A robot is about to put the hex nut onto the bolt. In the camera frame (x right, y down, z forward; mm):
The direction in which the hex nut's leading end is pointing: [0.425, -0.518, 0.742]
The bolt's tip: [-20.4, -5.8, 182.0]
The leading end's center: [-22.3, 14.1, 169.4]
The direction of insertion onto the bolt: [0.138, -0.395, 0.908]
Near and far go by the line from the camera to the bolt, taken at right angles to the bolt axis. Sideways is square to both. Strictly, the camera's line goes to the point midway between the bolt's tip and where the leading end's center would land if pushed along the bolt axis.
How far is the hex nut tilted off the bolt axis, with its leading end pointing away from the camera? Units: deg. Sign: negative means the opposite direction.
-18
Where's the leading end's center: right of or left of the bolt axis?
right
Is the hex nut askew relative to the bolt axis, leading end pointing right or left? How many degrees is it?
10° right
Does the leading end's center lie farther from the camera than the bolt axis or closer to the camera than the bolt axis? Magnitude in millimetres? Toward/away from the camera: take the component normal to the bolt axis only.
11.0 mm farther
